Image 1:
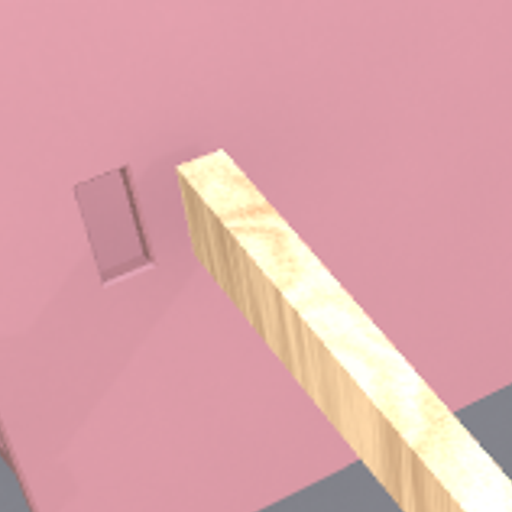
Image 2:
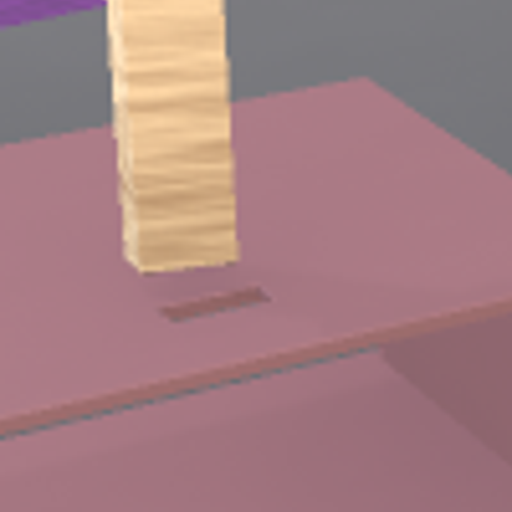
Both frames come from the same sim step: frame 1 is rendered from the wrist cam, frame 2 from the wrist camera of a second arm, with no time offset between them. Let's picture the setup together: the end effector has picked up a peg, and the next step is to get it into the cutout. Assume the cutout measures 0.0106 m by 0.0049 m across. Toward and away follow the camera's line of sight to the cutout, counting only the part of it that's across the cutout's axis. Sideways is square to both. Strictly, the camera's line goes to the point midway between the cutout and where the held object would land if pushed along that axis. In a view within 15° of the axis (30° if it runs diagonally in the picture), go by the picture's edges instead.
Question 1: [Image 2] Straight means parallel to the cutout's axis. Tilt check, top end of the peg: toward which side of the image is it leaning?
Right

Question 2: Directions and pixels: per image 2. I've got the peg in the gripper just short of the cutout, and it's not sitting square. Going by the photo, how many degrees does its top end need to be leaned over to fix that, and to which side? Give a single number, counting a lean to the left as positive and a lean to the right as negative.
6°

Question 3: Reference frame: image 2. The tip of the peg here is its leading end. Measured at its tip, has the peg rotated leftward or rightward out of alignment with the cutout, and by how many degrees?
Leftward, 6°

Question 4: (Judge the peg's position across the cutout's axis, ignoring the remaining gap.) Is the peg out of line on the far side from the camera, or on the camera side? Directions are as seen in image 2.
On the far side from the camera, 8 mm.

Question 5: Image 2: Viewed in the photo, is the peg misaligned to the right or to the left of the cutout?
Left

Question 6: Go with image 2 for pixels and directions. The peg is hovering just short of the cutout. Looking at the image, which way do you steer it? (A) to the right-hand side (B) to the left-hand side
A
